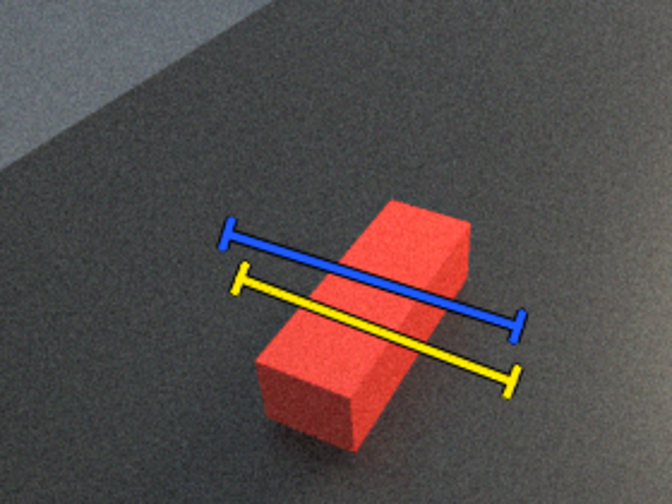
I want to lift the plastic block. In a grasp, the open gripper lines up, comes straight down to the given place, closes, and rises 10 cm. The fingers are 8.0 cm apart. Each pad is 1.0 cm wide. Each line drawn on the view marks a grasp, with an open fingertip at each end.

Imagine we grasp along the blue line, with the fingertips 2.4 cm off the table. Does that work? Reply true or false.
false
